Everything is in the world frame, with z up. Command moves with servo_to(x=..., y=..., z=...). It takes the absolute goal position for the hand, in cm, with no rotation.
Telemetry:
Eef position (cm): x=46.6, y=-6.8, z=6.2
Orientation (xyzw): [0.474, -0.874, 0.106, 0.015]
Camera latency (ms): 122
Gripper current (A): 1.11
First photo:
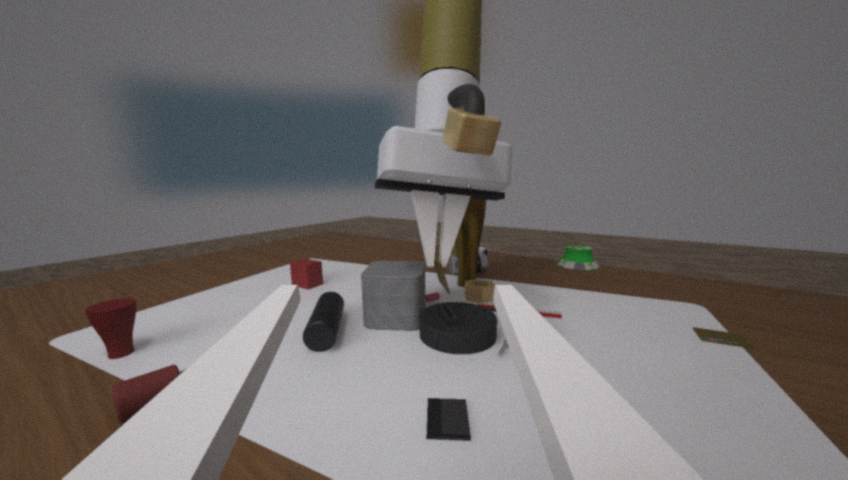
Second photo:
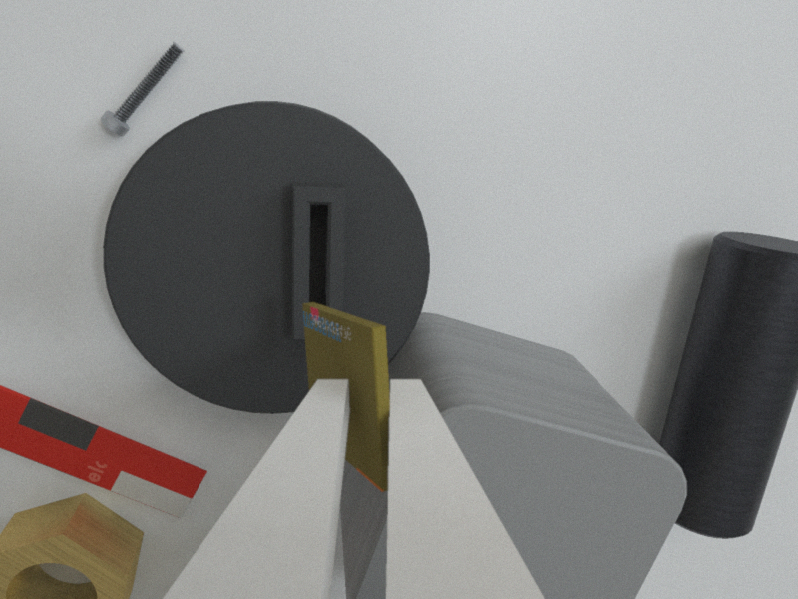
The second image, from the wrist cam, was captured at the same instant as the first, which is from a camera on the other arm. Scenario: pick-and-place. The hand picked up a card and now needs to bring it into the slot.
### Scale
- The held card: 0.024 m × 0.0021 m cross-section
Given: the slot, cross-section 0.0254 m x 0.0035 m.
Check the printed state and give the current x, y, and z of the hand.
x=46.6, y=-6.8, z=6.2
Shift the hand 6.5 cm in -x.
servo_to(x=40.1, y=-6.8, z=6.2)
